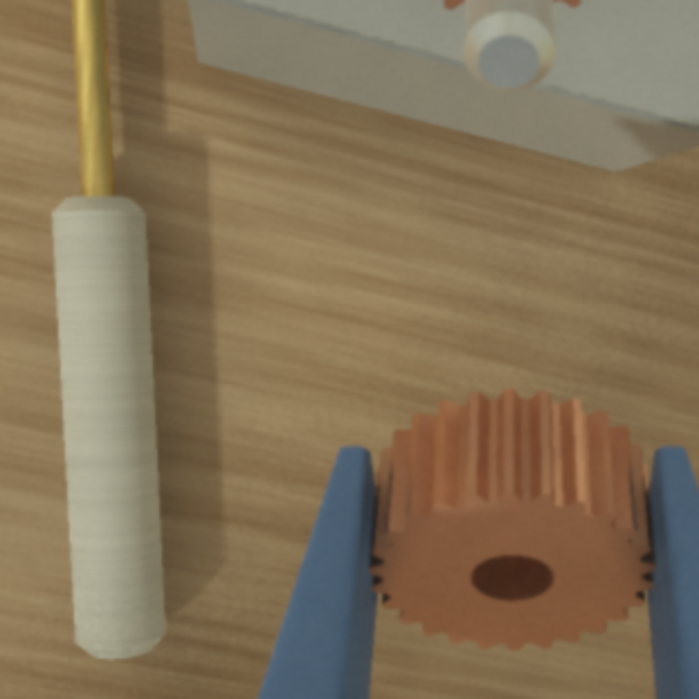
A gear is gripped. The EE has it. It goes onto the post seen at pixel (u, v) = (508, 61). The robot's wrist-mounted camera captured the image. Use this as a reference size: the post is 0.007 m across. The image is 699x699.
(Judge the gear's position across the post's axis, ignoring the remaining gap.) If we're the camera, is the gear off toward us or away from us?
away from us

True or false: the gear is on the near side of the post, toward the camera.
False

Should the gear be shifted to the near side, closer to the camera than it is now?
Yes
